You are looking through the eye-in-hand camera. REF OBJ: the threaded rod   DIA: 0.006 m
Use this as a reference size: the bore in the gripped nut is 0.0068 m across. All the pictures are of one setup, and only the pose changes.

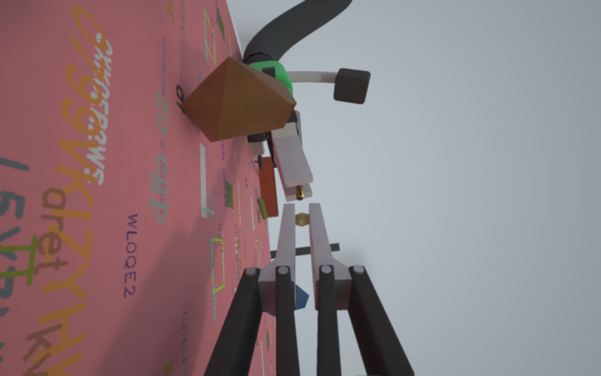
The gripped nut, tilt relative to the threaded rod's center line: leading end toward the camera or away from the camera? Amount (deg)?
0 deg
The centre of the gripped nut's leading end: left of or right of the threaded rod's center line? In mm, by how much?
right, 0.8 mm
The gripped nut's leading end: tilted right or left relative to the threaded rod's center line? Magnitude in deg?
left, 2 deg
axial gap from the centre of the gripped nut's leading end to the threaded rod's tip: 21.8 mm

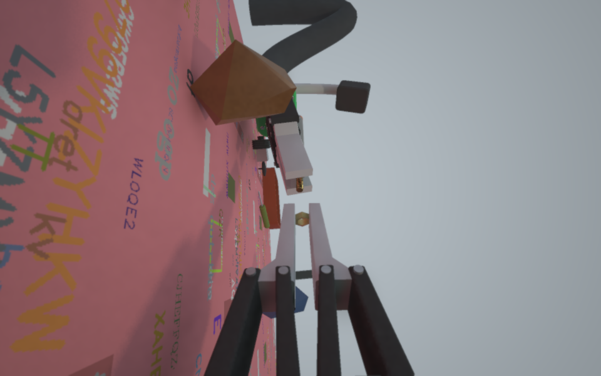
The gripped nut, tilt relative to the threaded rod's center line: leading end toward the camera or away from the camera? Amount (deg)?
0 deg
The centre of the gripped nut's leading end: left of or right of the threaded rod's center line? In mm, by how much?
right, 1.2 mm
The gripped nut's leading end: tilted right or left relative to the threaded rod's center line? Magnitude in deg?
left, 2 deg
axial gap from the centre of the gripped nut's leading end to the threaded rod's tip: 30.1 mm

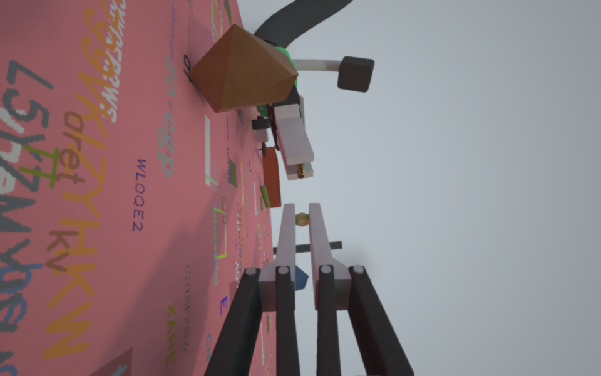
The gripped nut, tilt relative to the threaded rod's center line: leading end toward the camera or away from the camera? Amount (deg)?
0 deg
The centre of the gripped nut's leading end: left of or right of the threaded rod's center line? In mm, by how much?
0.0 mm
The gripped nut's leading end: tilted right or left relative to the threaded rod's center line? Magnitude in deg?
0 deg
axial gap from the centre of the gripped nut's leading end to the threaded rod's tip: 38.6 mm

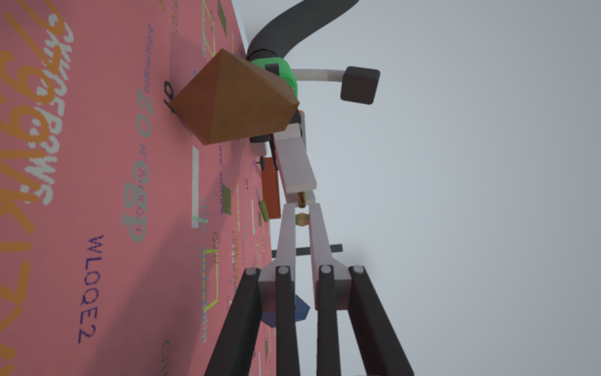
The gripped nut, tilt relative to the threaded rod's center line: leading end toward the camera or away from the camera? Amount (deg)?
0 deg
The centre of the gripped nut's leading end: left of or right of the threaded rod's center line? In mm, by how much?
left, 0.1 mm
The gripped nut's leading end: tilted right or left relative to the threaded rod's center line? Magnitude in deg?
0 deg
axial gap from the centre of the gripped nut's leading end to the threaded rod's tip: 8.6 mm

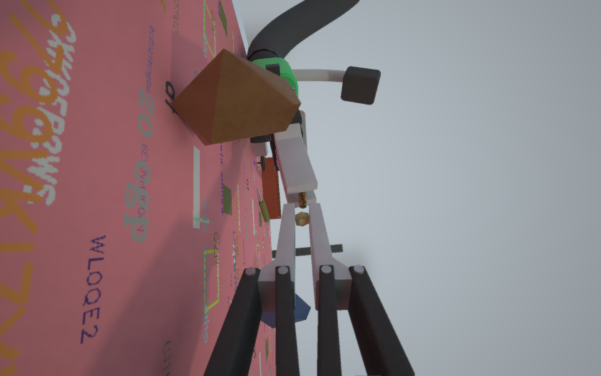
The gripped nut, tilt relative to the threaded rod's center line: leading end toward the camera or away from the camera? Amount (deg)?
away, 6 deg
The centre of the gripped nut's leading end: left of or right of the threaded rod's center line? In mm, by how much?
left, 1.2 mm
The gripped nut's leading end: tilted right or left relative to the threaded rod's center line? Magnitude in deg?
left, 10 deg
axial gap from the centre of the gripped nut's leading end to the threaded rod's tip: 8.3 mm
